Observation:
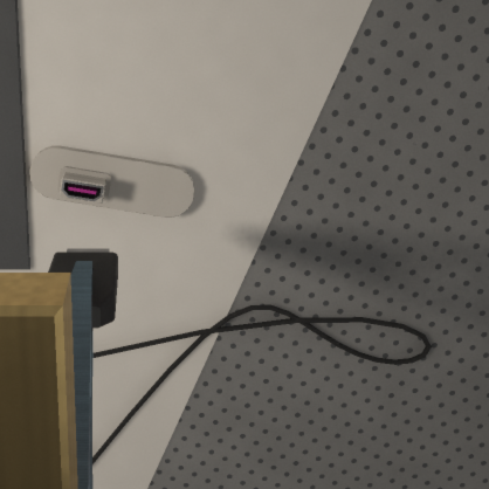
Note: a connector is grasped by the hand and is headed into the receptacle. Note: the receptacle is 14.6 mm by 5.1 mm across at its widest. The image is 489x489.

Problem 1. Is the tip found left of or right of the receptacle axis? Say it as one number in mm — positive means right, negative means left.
+8.2
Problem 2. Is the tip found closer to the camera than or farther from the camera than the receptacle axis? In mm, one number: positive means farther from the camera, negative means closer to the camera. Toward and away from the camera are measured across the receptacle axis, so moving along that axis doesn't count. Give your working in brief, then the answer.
Tip at [88, 254], receptacle at [82, 191]
Gap along the axis ≈ 40.7 mm
Pushed straight in, it lands at [96, 215]
Its miss has a component of 19.4 px farther from the camera
Scale that way ≈ 2.37 px/mm
Offset = 19.4 / 2.37 = 8.2 mm
Final answer: +8.2
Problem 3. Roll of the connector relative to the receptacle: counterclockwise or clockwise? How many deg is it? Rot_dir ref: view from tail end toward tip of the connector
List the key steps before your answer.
Across its tip, its midline runs from [67, 254] to [109, 254]
Matched to the receptacle, that would run from [67, 251] to [109, 257]
So it's rolled about 9° counterclockwise
Final answer: Counterclockwise, 9°
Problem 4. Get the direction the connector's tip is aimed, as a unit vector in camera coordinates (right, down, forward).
[0.01, -0.29, 0.96]
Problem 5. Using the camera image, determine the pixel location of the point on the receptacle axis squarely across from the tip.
[70, 226]
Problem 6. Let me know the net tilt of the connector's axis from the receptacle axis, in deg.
0°
